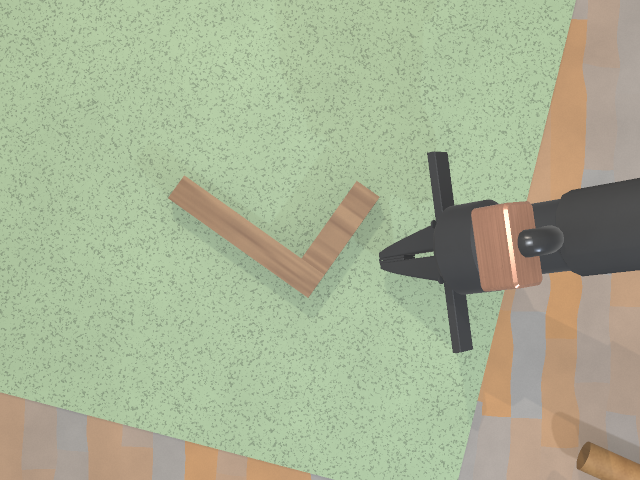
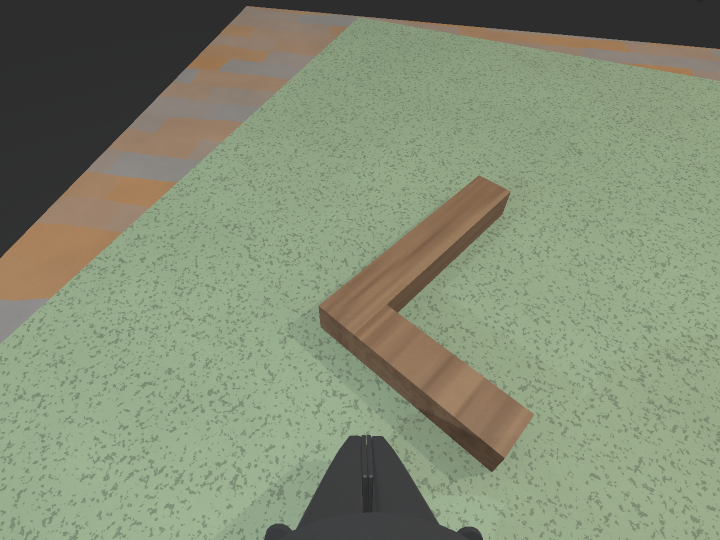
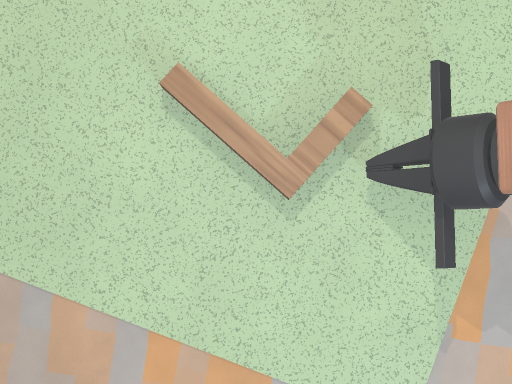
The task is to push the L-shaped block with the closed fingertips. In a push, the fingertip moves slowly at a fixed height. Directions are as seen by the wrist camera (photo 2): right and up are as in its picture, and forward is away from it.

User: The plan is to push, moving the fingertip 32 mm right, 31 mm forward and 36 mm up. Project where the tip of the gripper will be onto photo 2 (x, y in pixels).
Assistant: [448, 326]

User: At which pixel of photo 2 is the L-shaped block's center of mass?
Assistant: [427, 292]

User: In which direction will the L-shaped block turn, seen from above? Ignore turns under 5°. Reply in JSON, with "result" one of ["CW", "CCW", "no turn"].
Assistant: {"result": "CCW"}
